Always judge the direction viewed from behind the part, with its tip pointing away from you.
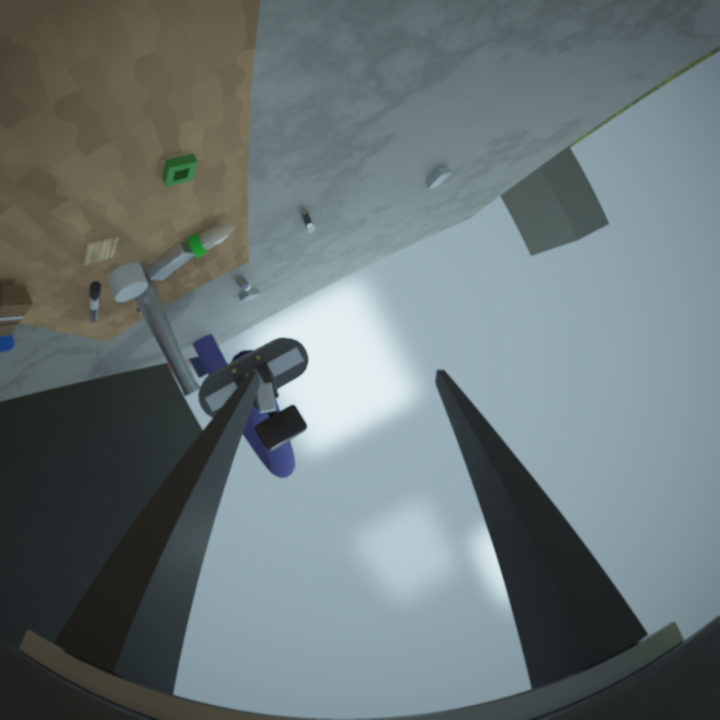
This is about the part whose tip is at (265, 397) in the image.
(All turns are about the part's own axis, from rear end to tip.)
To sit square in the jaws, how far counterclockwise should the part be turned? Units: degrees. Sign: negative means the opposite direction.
-20

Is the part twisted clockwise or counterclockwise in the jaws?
counterclockwise
